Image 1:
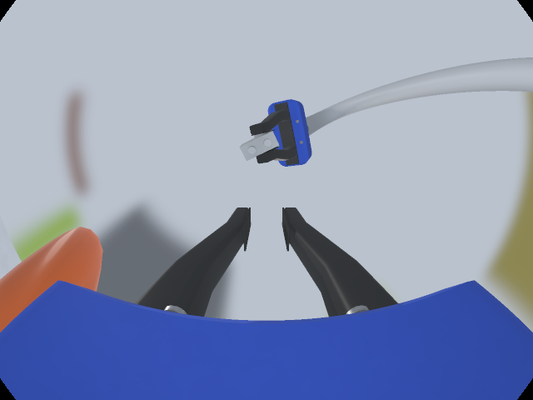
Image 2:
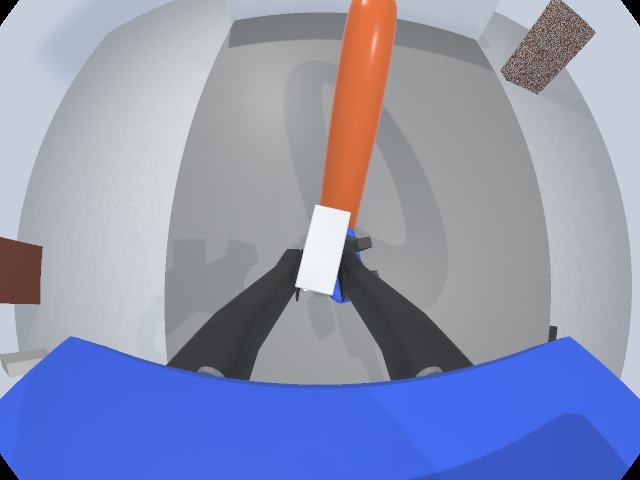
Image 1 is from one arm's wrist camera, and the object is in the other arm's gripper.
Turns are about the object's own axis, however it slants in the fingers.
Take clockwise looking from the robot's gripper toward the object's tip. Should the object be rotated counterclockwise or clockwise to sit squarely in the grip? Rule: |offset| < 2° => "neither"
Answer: Counterclockwise
